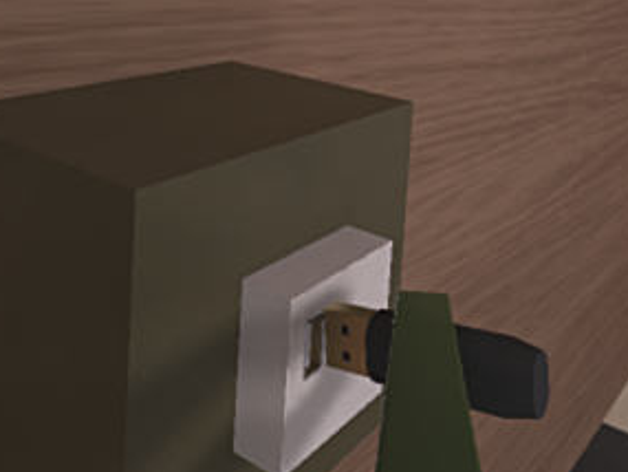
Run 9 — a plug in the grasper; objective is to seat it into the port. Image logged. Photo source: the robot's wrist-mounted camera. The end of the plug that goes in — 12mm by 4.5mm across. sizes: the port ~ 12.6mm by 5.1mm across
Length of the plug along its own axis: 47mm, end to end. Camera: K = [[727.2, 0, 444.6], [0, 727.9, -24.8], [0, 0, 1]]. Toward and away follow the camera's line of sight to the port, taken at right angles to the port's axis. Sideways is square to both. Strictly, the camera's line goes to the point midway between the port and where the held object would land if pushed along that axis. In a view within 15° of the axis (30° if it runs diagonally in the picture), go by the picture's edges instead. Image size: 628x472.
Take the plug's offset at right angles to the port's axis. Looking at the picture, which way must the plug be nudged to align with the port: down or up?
Down

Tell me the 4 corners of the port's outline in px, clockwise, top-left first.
x=307, y=321, x=323, y=311, x=320, y=366, x=304, y=378

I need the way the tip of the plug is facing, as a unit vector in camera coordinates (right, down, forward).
[-0.87, 0.05, 0.50]

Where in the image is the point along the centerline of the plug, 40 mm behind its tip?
x=503, y=375

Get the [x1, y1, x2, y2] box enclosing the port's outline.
[304, 311, 323, 378]

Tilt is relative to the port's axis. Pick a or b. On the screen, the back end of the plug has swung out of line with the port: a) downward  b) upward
b

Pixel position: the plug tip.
x=330, y=332

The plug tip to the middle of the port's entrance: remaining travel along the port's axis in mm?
4.1 mm

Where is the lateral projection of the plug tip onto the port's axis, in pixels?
x=328, y=351

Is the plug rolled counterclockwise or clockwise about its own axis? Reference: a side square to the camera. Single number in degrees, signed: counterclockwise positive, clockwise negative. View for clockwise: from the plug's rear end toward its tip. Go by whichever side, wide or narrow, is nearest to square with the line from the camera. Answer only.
31

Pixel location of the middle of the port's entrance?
x=314, y=344

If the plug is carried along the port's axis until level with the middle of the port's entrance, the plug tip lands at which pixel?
x=315, y=326
